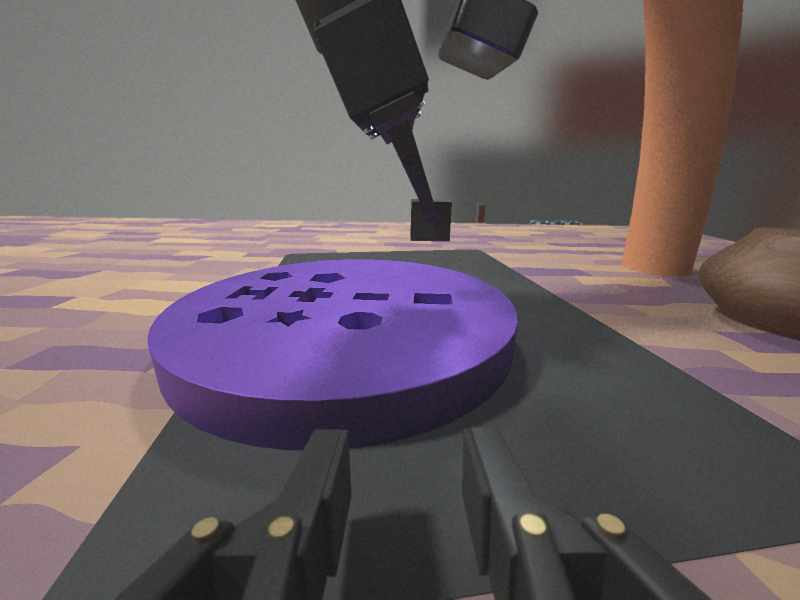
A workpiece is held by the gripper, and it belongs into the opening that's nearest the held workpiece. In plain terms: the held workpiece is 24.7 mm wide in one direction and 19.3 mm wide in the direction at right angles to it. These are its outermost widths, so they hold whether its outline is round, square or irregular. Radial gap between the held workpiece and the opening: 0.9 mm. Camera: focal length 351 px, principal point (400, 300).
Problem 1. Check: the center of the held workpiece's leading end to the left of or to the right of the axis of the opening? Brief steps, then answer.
Bottom at (429, 238), opening at (432, 298)
Gap along the axis ≈ 41.9 mm
Pushed straight in, it lands at (426, 298)
Its miss has a component of 6.0 px to the left
Scale that way ≈ 1.44 px/mm
Offset = 6.0 / 1.44 = 4.2 mm
=> Left
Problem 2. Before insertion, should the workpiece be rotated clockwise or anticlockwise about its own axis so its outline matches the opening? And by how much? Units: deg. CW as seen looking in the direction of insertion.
Clockwise, 4°
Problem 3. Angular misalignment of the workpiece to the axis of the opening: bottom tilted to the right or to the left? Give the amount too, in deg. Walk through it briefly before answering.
Bottom at (429, 238)
10 mm back along its center line: (429, 223)
If it were straight, that would be at (429, 223)
The difference has a component of 0.0 px to the right
At about 1.55 px/mm, that's 0.0 / 1.55 = 0.0 mm
Its top leans asin(0.0 / 10) = 0° that way
=> 0°
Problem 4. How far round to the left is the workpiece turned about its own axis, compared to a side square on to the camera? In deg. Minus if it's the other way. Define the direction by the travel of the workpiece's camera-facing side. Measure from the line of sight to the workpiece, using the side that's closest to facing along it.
-4
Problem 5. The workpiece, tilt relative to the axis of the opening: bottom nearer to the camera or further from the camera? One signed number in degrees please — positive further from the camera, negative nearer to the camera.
0
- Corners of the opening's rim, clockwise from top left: (414, 293), (451, 294), (452, 304), (413, 303)
